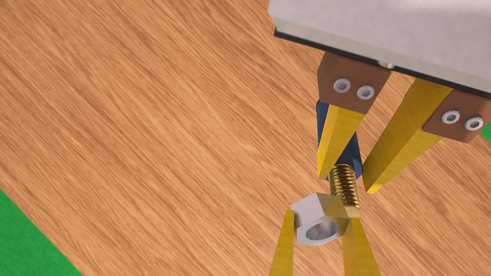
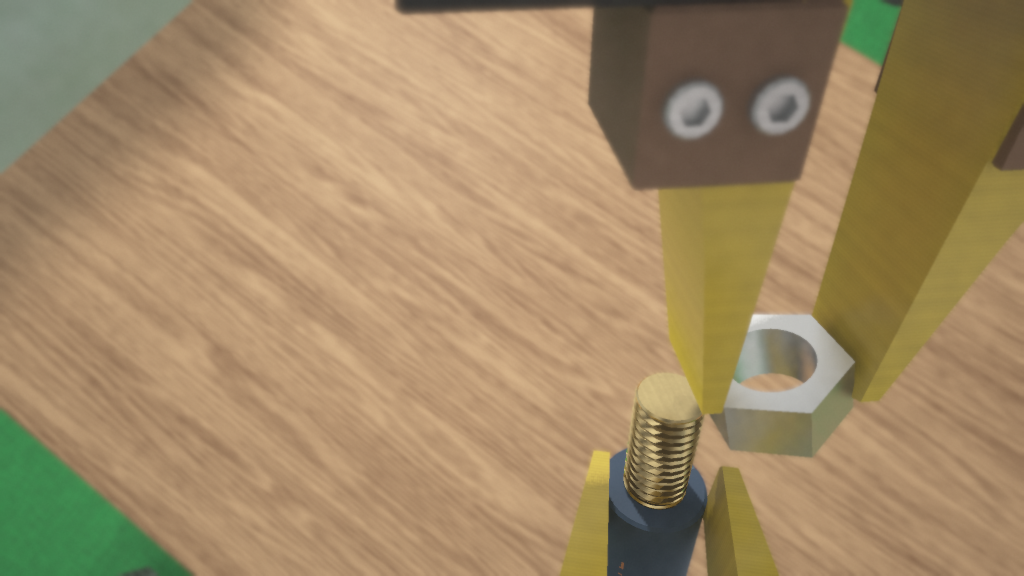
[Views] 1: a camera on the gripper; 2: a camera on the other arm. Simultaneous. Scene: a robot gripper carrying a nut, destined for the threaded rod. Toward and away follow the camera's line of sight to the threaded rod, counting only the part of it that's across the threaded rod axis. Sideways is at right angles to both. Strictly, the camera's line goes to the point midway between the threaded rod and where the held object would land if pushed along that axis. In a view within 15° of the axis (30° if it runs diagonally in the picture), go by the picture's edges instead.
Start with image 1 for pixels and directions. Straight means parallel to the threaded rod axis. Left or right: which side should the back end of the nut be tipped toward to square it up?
Left
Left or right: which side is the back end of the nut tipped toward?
Right
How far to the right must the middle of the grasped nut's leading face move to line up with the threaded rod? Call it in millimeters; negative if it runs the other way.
12.4
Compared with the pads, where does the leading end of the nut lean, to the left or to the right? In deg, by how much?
16° left
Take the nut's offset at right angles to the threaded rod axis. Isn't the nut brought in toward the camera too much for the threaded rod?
Yes
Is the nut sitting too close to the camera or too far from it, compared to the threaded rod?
Too close
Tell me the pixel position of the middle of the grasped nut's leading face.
(313, 208)
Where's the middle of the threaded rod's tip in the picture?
(346, 214)
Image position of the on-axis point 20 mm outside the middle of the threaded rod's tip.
(351, 262)
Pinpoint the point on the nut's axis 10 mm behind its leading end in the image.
(322, 230)
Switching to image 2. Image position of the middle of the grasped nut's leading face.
(772, 404)
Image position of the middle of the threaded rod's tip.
(671, 395)
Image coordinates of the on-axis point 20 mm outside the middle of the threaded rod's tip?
(689, 299)
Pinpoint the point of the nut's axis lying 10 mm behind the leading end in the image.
(769, 359)
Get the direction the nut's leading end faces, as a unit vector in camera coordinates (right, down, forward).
[0.29, 0.76, 0.58]
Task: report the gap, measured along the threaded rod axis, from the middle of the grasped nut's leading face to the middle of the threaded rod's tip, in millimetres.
2.9
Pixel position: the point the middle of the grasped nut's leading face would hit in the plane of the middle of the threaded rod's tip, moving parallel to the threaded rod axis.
(768, 416)
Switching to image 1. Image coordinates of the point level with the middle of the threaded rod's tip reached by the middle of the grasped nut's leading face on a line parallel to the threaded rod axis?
(313, 202)
